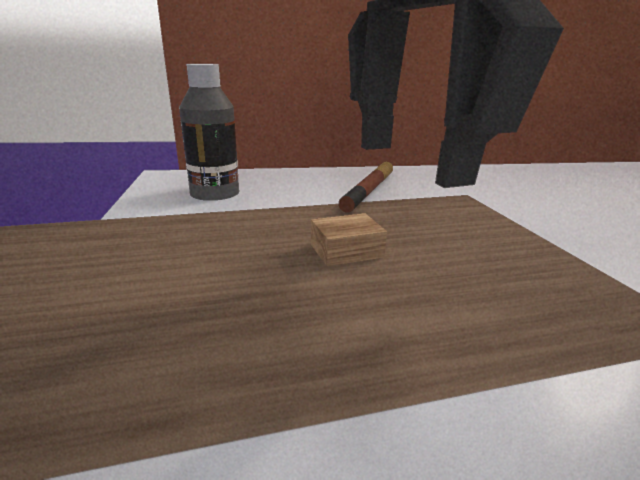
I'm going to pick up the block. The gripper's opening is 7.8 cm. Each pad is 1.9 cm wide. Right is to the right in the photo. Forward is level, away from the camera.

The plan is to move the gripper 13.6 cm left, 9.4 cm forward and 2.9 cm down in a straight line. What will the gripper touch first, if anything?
The bottle
